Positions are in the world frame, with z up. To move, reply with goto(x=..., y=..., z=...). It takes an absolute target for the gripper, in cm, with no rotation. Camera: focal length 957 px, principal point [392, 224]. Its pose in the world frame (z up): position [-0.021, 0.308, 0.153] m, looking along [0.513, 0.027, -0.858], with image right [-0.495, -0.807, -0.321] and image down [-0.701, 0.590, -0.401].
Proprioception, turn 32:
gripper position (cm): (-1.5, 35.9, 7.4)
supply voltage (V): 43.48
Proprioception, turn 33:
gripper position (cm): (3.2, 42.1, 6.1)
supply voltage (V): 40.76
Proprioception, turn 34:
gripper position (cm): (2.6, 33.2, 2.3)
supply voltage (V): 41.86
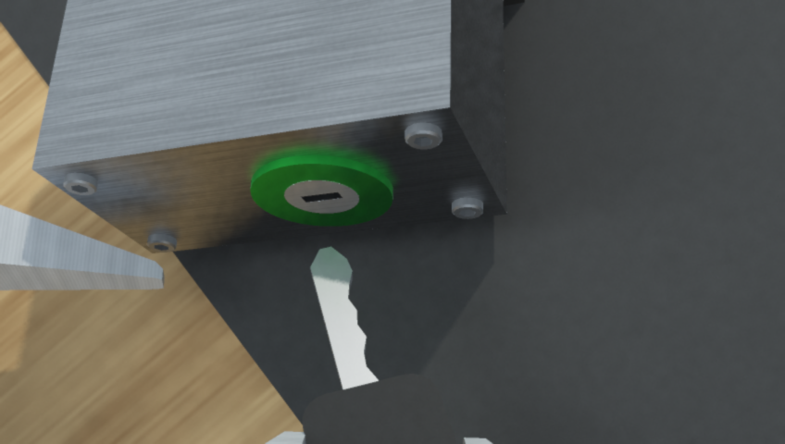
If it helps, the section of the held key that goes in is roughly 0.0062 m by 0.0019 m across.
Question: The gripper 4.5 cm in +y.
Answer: goto(x=2.6, y=37.7, z=2.3)
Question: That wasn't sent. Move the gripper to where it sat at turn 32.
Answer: goto(x=-1.5, y=35.9, z=7.4)
